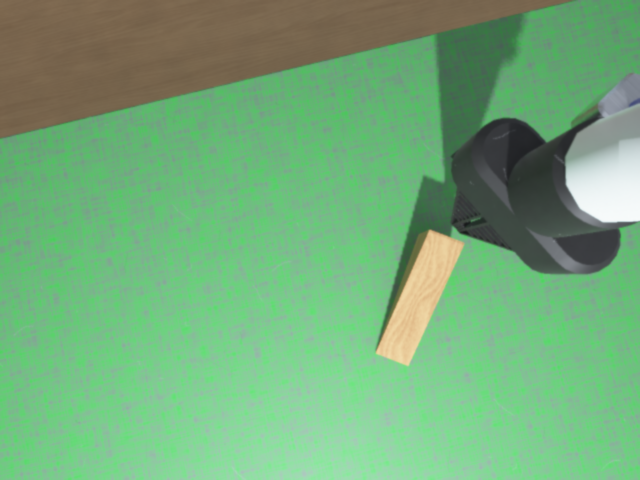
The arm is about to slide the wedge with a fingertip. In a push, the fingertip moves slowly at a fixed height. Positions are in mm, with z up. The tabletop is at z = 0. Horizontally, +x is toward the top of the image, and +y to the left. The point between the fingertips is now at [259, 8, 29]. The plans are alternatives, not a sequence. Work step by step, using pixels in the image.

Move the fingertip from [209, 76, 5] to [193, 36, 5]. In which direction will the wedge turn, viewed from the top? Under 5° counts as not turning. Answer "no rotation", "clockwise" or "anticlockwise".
Center of mass: [422, 282]
Path: [376, 281] to [421, 298]
Looking along the push, its line passes 14 mm right of the center of mass.
Pushing on the right turns it counterclockwise.
Answer: anticlockwise

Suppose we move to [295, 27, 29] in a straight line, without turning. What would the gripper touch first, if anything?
Path of the gripper's tip: [458, 225] to [436, 184]
Height above the table: 29 mm to 29 mm
Nothing is in the way.
Answer: Nothing

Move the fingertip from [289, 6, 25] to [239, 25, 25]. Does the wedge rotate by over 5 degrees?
Center of mass: [422, 282]
Path: [458, 192] to [438, 247]
The line of the push goes through the center of mass.
That leaves almost no lever to turn it.
Answer: No.
